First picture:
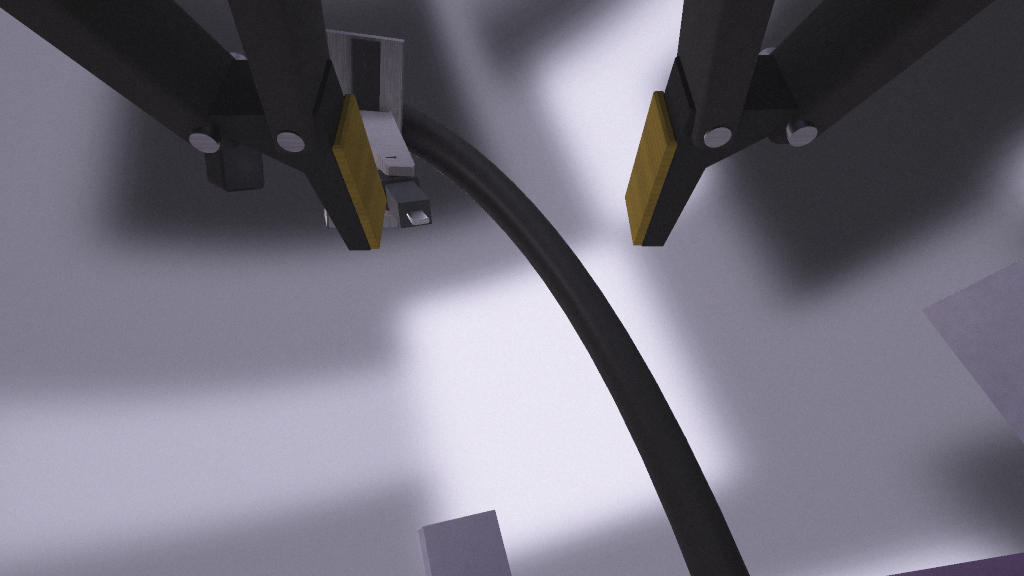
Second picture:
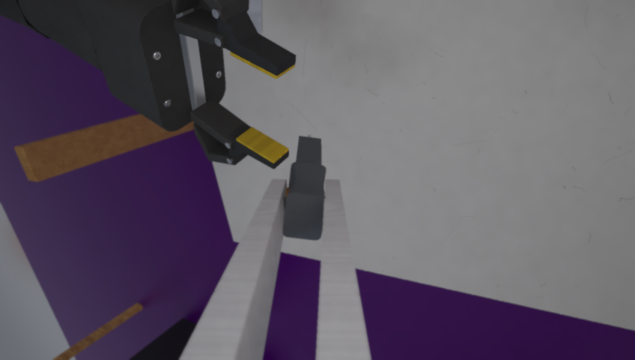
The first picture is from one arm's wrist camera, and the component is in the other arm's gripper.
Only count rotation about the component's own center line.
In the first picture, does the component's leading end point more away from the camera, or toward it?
Toward
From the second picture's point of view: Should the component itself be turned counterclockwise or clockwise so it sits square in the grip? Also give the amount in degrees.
9° counterclockwise
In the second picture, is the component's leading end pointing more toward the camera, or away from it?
Away
